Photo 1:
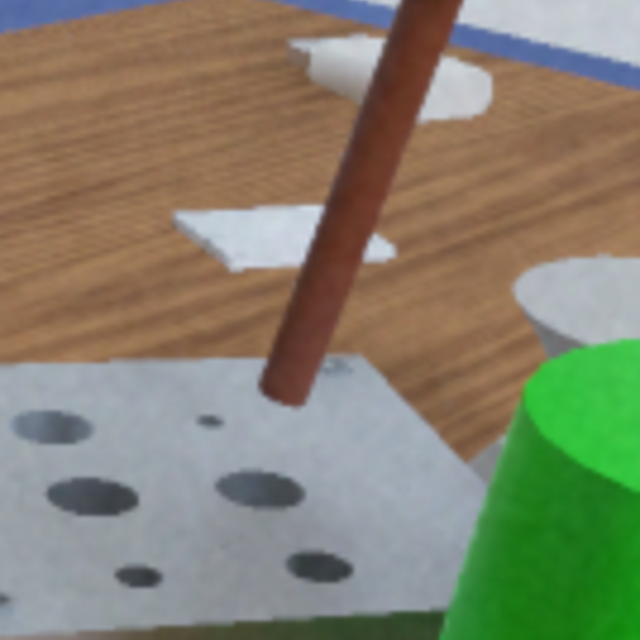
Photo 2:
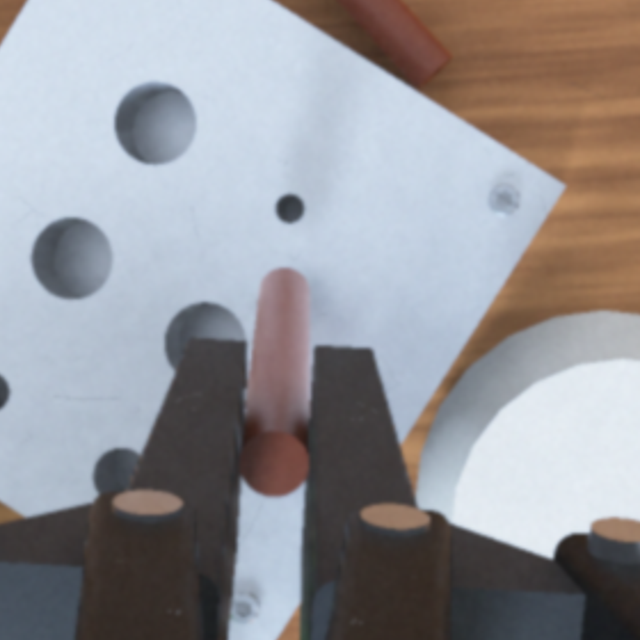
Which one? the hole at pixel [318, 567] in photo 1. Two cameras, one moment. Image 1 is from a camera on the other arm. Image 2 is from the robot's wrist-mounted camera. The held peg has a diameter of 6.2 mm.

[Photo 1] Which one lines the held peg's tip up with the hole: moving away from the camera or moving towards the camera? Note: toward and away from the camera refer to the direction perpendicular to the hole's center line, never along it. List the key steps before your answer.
Photo 1: tip at (282, 393), hole at (318, 567)
Photo 2: tip at (284, 292), hole at (121, 476)
Let g be the gap along the axis, d the offset away from photo 1's camera, and s the offset to the right in photo 1
s ≈ -6.6 mm
In photo 1 it looks 19.2 mm out along the axis: 0.91 g + 0.42 d + 0.01 s = 19.2
In photo 2 it looks -28.1 mm out along the axis: 0.21 g - 0.97 d - 0.08 s = -28.1
Solving: g = 6.9 mm, d = 31.0 mm
Answer: towards

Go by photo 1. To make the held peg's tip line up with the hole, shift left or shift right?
right

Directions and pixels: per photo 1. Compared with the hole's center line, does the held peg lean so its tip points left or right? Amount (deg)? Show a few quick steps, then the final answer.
Tip at (282, 393)
30 mm back along its center line: (377, 141)
If it were straight, that would be at (315, 121)
The difference has a component of 64.2 px right
At about 9.31 px/mm, that's 64.2 / 9.31 = 6.9 mm
Its back end leans asin(6.9 / 30) = 13° that way, so its tip points left
Answer: left, 13 deg

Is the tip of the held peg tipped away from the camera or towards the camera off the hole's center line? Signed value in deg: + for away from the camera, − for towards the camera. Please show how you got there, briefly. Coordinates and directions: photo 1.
If it were straight, the held peg would be seen about 70° from end-on
It's seen about 66° from end-on
Its back end leans 70 - 66 = 4° towards the camera, so its tip points away from the camera
Answer: 4
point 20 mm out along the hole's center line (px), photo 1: (344, 383)
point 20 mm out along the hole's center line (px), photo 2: (90, 495)
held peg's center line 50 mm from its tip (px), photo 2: (277, 415)
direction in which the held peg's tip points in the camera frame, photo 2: [-0.01, -0.27, 0.96]
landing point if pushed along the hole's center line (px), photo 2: (289, 291)
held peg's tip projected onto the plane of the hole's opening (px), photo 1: (275, 449)

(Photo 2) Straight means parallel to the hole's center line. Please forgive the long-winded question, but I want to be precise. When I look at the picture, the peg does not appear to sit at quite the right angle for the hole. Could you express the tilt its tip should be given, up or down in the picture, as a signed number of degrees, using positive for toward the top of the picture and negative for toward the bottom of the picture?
-13°

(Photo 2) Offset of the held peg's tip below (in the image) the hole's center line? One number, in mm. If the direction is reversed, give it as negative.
-23.3

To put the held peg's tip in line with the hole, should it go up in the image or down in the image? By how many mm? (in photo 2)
down, 23.3 mm
